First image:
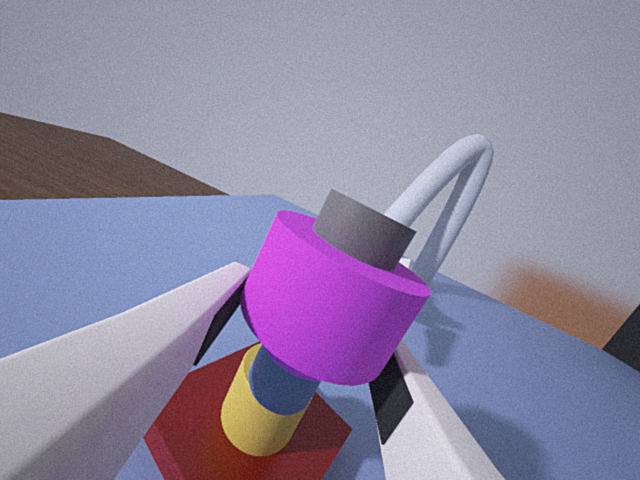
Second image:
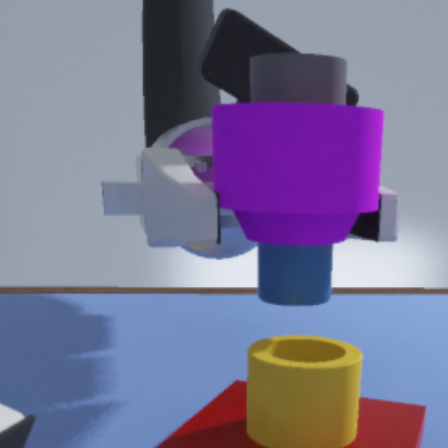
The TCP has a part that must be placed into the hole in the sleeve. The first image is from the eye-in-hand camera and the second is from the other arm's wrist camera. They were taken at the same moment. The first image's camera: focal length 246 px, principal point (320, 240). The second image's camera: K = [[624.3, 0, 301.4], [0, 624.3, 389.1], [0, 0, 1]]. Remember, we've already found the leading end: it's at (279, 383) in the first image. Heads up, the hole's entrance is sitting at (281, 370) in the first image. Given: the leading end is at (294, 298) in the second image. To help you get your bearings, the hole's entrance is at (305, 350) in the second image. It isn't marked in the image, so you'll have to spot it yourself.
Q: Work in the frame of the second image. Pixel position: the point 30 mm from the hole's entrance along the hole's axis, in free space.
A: (310, 248)

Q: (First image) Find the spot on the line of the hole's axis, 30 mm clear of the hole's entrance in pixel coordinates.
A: (308, 314)

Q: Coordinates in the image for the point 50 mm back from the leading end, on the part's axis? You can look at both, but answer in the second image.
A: (297, 131)

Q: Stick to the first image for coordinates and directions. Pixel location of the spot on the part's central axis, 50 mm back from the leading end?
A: (344, 262)

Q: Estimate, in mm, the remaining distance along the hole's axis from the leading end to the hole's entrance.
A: 11.5 mm

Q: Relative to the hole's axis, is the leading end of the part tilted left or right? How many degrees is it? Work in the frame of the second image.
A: right, 1°

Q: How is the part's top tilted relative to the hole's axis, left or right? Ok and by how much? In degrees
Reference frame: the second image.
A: left, 1°

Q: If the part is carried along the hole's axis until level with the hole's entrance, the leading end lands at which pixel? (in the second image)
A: (293, 333)

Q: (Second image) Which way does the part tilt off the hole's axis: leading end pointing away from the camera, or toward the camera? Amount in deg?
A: 0°

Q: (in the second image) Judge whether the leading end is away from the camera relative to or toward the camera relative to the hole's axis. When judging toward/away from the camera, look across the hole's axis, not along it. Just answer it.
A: away

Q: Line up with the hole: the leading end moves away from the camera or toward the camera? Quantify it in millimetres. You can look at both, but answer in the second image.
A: toward, 18.9 mm

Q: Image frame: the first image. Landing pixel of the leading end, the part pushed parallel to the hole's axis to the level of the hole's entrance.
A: (267, 407)
